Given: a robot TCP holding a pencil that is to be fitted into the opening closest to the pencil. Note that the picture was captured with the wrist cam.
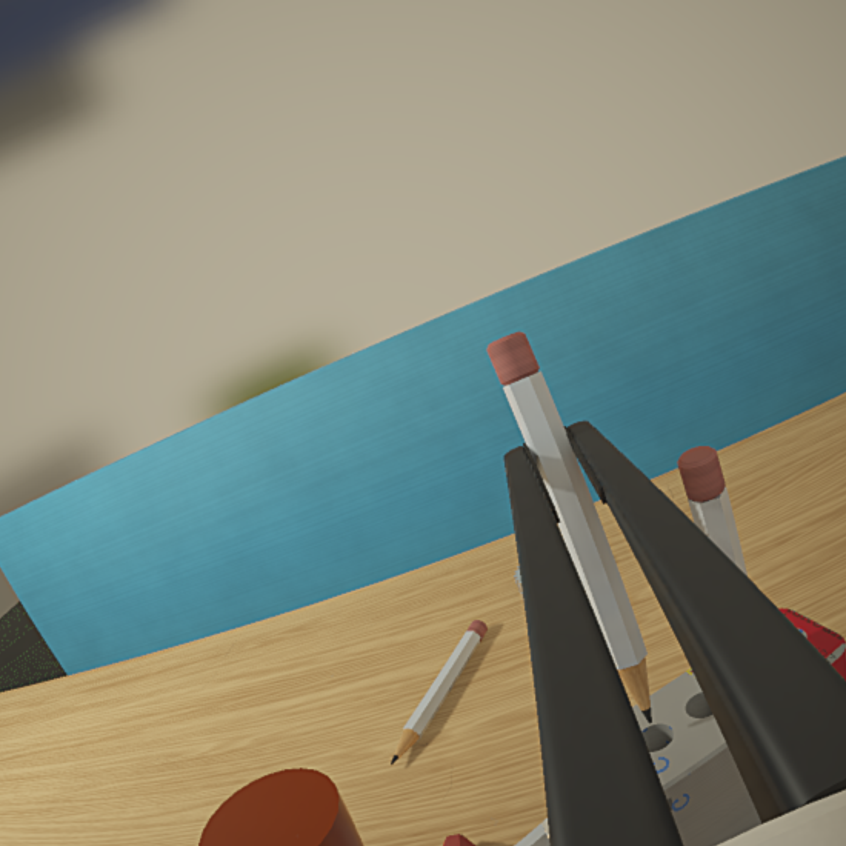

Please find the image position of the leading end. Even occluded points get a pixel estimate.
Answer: (650, 722)

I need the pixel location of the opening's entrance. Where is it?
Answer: (655, 737)

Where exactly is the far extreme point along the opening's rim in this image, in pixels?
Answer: (651, 725)

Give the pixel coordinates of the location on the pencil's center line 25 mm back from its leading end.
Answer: (625, 647)

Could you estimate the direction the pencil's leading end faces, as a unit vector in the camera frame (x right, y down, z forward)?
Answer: [0.38, 0.92, -0.03]

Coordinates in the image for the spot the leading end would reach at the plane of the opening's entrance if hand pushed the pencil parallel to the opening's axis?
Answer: (655, 737)

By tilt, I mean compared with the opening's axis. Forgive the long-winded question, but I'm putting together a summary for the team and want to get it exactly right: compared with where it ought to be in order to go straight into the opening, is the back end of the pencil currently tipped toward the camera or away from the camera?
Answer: Away

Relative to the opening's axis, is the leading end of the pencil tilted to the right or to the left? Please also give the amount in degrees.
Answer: 1° right

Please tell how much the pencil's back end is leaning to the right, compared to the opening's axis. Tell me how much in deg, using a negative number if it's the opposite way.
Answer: -1

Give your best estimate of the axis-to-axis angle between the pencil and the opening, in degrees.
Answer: 13
